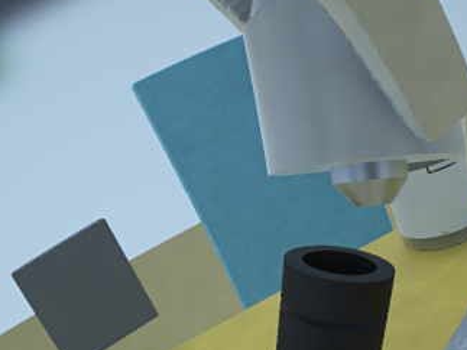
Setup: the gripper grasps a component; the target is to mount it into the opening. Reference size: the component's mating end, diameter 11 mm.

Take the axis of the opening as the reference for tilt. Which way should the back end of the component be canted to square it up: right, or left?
It should be canted right.

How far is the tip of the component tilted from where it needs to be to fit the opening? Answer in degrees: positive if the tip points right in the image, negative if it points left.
+13°

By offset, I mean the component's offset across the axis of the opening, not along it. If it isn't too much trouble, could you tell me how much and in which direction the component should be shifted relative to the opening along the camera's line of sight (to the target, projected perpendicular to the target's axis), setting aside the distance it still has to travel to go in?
8.1 mm away from the camera

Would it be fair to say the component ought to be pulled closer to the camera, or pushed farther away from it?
pushed

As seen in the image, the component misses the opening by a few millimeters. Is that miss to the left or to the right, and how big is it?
To the right, 4.2 mm

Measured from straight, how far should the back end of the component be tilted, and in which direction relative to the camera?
9°, toward the camera

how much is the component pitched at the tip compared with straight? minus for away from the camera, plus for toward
+9°
